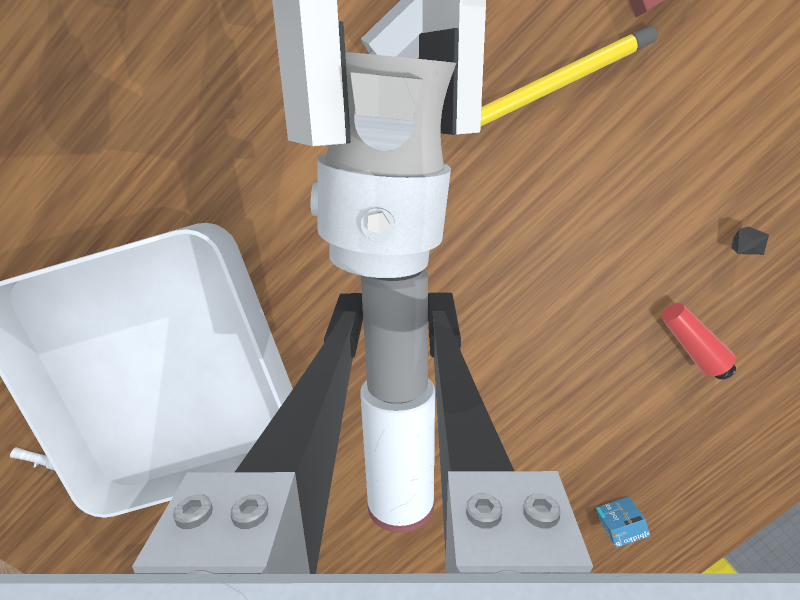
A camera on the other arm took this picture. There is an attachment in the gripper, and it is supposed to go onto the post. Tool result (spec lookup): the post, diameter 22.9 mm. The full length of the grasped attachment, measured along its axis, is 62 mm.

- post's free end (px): (394, 270)
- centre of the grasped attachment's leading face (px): (379, 258)
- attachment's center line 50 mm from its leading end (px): (388, 103)
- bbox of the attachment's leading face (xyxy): [329, 241, 427, 278]
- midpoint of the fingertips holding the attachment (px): (388, 136)
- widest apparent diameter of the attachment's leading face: 99 px
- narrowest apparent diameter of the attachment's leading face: 36 px
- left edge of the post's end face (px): (366, 271)
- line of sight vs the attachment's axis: 68 deg
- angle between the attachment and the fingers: 6 deg
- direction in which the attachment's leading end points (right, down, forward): [-0.09, 0.89, 0.44]
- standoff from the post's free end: 0.26 cm
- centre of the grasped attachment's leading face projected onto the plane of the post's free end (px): (379, 265)

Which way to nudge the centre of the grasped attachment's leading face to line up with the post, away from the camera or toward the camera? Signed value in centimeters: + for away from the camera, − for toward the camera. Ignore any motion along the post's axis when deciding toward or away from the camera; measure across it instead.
-0.55

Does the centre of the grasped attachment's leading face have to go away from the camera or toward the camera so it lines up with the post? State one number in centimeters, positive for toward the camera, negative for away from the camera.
0.55

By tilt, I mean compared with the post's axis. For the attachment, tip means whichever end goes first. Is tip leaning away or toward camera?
away

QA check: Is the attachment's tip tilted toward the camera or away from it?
The tip is tilted 2° away from the camera.

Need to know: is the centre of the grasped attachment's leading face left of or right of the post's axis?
left

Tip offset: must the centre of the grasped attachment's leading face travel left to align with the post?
no
